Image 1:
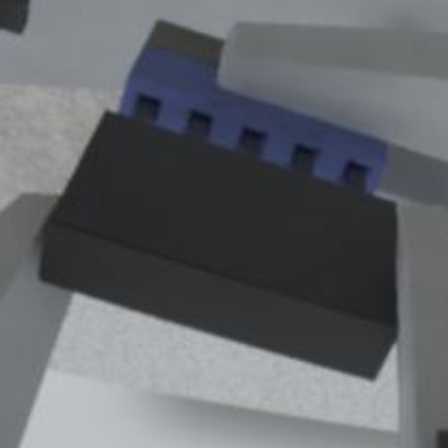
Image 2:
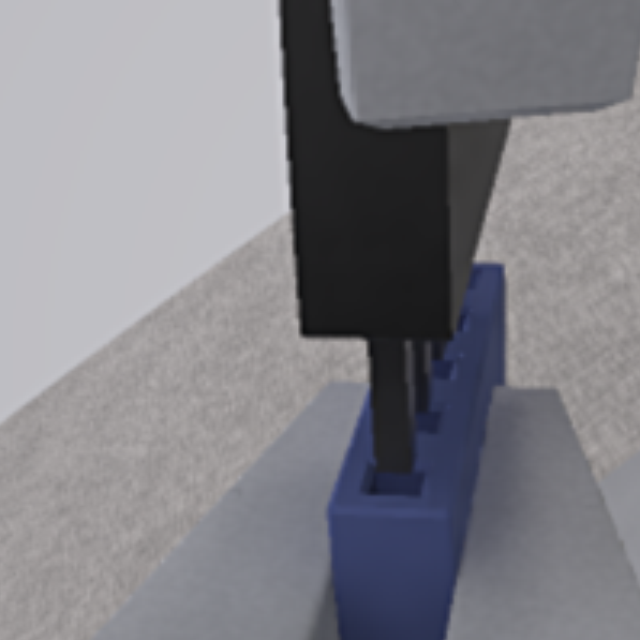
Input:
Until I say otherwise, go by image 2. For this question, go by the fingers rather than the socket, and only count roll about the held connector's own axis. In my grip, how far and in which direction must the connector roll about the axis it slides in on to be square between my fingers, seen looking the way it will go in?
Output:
19° counterclockwise
